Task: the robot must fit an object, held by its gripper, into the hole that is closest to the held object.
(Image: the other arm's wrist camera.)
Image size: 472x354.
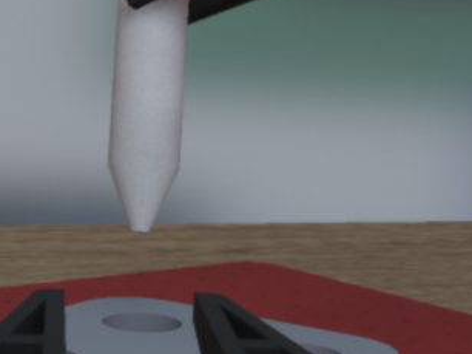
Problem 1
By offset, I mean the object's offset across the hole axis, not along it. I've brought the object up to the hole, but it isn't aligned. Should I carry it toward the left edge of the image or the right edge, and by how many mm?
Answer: The right edge, 1.6 mm

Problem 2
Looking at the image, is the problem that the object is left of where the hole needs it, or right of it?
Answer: It's left of it.

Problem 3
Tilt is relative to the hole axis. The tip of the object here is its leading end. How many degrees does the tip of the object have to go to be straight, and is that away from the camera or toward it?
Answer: 13°, away from the camera
